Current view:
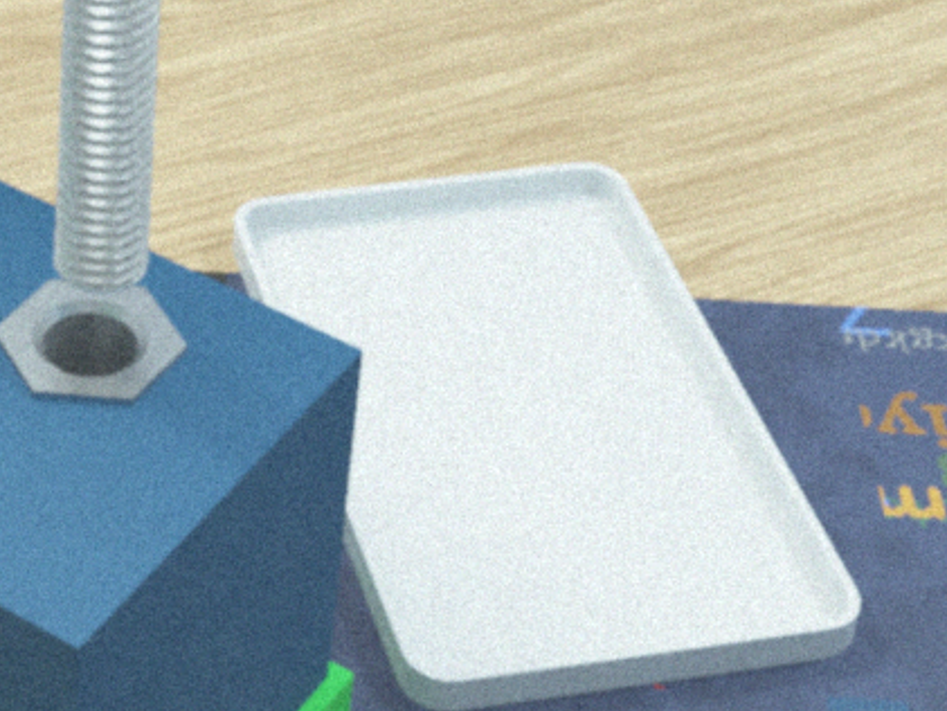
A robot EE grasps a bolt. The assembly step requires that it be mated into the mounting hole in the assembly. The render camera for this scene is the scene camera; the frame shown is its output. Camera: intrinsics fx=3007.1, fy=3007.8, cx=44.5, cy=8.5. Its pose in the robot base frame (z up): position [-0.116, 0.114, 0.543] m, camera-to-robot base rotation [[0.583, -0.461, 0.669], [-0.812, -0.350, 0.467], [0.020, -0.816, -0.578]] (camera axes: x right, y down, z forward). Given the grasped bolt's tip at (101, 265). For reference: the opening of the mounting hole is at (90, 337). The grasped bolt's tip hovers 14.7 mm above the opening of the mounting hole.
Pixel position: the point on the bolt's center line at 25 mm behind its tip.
(104, 172)

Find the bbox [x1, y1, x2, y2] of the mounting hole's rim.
[41, 305, 138, 370]

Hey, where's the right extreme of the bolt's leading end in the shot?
(143, 267)

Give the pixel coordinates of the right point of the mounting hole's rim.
(139, 339)

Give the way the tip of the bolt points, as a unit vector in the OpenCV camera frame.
[-0.02, 0.82, 0.58]

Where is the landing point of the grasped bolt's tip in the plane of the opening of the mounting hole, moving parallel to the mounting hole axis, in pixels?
(99, 318)

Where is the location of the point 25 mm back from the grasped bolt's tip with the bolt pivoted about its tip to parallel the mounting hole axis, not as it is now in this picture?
(104, 172)

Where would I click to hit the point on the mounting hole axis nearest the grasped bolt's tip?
(92, 284)

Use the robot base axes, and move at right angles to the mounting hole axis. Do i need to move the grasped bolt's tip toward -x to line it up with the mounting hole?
Yes

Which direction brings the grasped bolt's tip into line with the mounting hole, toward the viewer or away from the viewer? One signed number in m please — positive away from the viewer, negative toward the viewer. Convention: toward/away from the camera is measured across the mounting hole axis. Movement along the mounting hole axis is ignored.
-0.0062

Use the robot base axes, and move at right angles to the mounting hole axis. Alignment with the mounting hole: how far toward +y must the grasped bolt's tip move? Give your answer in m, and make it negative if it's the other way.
-0.0020

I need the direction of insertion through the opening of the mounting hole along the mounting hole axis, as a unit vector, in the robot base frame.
[0.00, 0.00, -1.00]

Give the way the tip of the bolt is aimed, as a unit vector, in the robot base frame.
[0.00, 0.00, -1.00]

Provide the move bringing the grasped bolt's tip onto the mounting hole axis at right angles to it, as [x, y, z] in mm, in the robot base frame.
[-6.2, -2.0, 0.0]
